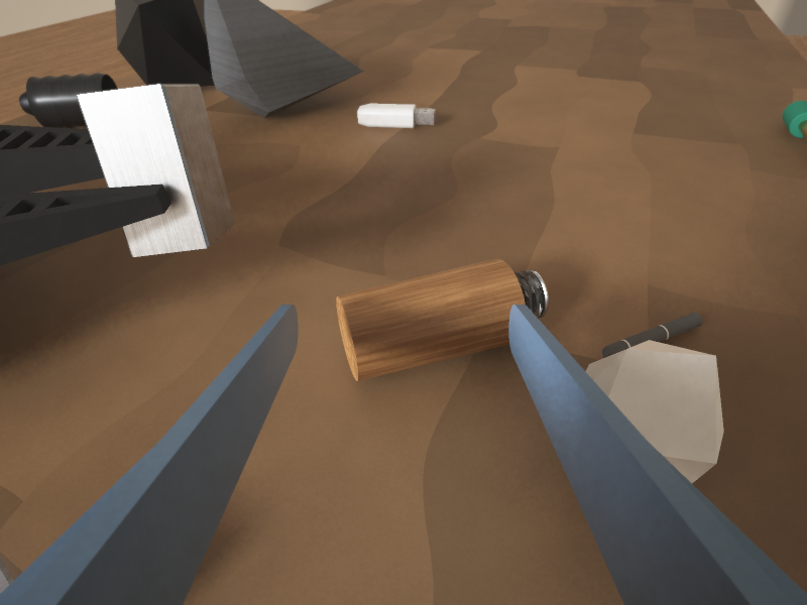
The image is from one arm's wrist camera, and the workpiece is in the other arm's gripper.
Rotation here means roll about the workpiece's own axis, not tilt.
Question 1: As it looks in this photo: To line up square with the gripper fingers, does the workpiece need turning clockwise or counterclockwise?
counterclockwise
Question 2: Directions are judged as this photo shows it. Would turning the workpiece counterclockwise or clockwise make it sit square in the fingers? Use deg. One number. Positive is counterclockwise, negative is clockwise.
16
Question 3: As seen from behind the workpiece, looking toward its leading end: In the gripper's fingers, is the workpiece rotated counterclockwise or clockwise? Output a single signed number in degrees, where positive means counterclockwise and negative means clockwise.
16
